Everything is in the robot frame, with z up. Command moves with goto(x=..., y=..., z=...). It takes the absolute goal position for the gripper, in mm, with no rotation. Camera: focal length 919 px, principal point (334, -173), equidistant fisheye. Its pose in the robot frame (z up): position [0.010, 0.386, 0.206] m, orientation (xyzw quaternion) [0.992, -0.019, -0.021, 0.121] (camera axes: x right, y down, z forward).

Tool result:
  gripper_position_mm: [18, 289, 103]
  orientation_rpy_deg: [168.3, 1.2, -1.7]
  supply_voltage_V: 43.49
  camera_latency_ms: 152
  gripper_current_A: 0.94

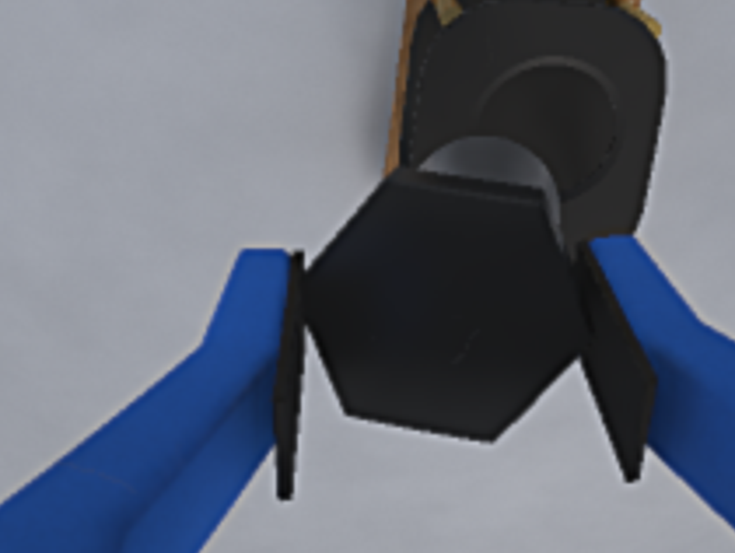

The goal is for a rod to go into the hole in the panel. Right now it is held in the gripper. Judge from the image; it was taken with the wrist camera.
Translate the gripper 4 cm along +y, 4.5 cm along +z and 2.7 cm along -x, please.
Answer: goto(x=-9, y=329, z=148)
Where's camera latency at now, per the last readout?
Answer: 152 ms
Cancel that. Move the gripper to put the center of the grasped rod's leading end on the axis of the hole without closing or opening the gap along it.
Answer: goto(x=34, y=299, z=100)
